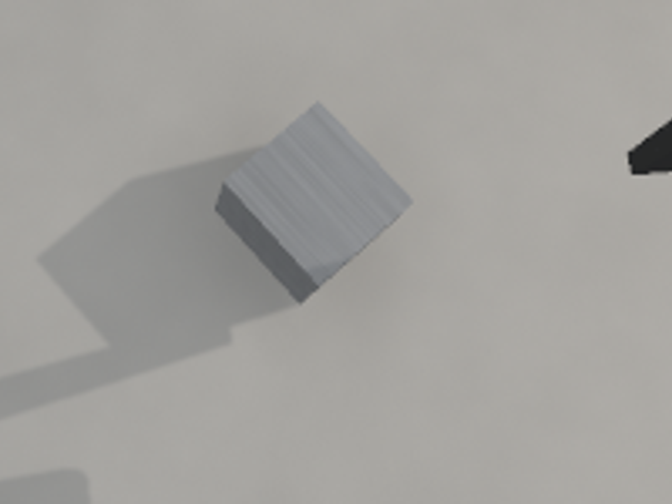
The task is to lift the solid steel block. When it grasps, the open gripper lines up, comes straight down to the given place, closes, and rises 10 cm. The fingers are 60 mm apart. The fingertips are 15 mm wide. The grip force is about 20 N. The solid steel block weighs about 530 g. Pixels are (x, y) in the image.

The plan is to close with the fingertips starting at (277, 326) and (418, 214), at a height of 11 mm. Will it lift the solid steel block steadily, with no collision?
Yes.
